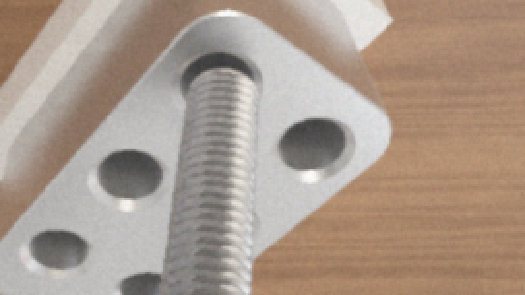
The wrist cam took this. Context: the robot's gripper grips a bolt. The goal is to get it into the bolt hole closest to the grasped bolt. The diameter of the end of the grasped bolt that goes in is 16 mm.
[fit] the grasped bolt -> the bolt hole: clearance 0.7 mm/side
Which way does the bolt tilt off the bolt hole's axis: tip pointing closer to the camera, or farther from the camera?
closer
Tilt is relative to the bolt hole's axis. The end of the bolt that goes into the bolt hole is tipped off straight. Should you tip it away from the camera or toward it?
away
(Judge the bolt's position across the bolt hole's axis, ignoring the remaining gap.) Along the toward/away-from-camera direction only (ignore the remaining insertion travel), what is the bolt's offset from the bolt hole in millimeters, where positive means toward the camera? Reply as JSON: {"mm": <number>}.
{"mm": 3}
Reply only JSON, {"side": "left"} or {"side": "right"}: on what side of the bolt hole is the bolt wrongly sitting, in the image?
{"side": "right"}
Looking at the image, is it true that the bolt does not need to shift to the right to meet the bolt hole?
Yes
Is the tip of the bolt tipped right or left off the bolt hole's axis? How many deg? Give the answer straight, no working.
right, 9.3°
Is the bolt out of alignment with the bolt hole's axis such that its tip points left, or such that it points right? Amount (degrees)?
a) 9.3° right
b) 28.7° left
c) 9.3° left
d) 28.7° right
a
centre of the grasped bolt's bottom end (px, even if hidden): (223, 94)
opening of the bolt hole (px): (217, 89)
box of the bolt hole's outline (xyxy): [180, 57, 255, 119]
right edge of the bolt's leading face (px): (256, 93)
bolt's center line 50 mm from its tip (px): (205, 290)
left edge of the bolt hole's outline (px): (180, 95)
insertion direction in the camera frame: [-0.04, -0.67, 0.74]
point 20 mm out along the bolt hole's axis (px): (225, 145)
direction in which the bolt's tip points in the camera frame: [0.10, -0.75, 0.65]
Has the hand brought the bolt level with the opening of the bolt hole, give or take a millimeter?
no
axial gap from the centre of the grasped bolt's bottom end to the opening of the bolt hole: 6 mm
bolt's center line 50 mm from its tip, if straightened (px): (250, 271)
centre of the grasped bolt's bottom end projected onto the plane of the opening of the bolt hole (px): (221, 78)
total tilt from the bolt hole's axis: 10.6°
